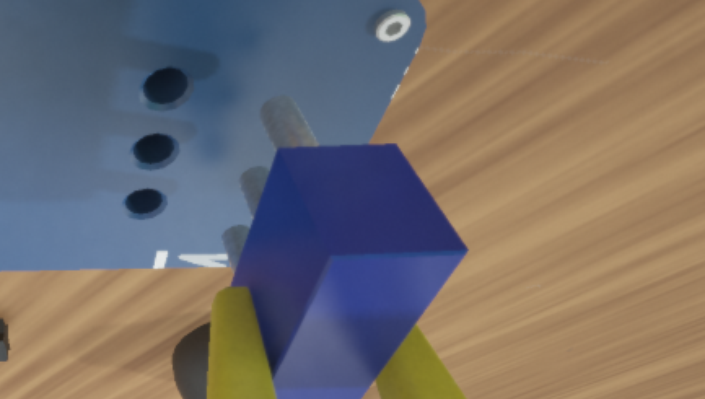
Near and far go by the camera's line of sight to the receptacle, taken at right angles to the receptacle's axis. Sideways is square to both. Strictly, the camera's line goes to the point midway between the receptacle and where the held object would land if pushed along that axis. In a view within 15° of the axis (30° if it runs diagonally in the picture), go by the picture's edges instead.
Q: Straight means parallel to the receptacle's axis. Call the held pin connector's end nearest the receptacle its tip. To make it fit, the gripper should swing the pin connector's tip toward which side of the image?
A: Right
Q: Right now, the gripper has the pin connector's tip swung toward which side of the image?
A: Left
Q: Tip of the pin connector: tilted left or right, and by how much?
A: Left by 3°
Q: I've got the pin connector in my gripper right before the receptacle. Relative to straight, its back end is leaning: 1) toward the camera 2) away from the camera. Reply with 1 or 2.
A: 1
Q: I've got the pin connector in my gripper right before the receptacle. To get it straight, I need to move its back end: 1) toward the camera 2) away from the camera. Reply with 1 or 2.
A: 2
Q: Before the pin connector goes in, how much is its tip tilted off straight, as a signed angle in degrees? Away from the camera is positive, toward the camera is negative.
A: +2°
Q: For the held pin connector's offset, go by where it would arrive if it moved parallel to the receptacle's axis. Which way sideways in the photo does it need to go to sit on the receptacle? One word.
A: left
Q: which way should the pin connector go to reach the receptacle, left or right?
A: left
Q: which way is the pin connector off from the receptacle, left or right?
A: right
